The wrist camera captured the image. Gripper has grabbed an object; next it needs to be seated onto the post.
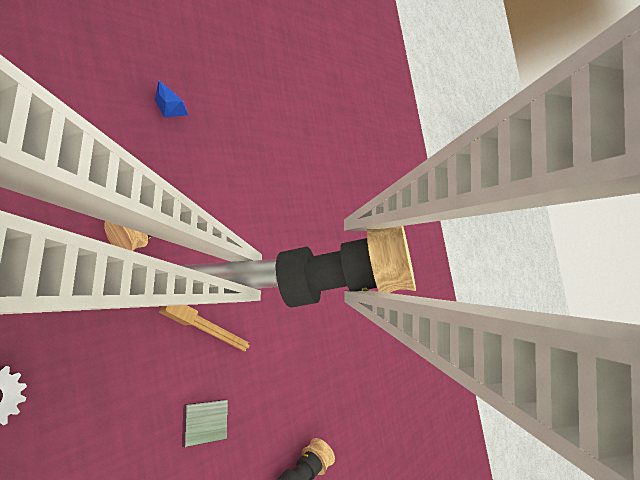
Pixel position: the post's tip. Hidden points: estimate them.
(279, 273)
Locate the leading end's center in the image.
(285, 279)
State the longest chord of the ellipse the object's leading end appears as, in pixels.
56 px
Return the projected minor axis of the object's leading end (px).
17 px
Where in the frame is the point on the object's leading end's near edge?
(276, 280)
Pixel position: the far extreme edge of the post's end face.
(283, 272)
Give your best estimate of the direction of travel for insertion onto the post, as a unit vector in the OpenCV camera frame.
[-0.97, 0.07, 0.22]
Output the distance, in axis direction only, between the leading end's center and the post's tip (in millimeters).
4.9 mm
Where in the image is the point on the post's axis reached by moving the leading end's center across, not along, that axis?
(290, 272)
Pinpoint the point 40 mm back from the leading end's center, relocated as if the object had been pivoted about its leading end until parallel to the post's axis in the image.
(387, 274)
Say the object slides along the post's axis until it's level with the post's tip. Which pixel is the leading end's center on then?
(274, 280)
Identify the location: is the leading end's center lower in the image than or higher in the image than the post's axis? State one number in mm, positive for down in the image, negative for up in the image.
2.9
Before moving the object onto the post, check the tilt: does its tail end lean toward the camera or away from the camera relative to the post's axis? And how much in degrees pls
toward, 1 deg
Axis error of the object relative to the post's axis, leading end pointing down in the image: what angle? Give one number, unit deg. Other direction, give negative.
8
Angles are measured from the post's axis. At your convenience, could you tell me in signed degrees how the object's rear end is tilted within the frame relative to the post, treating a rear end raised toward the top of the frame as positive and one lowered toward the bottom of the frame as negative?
+8°
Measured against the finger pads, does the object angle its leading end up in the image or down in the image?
down
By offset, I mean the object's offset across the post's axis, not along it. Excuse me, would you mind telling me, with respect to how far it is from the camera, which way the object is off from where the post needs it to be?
Too near the camera
